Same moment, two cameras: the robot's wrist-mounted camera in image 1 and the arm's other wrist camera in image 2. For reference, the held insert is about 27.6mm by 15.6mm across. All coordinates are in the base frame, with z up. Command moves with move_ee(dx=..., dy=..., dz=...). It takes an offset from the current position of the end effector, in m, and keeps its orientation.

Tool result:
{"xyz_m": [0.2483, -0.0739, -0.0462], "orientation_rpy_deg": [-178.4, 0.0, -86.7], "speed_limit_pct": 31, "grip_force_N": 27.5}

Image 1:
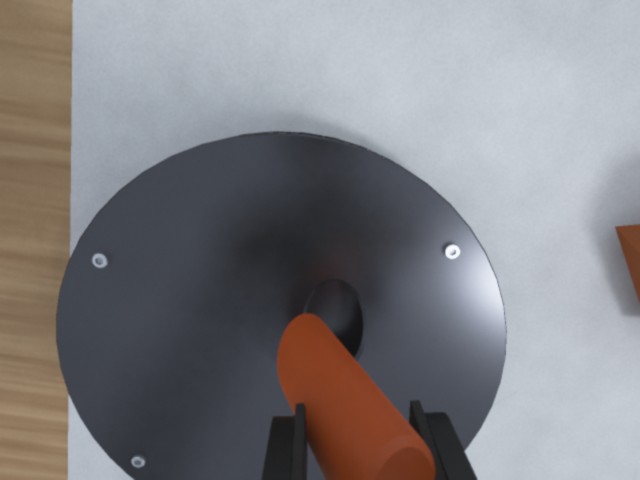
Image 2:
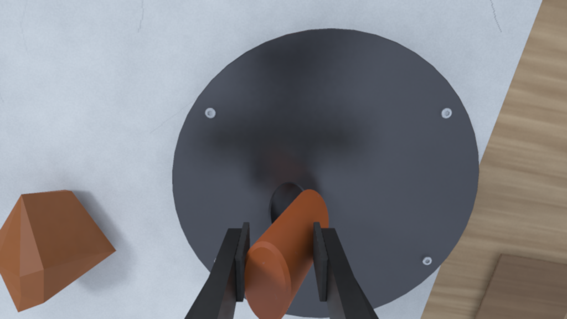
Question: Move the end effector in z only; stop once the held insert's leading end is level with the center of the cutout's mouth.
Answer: move_ee(dx=0.0000, dy=0.0000, dz=-0.0109)
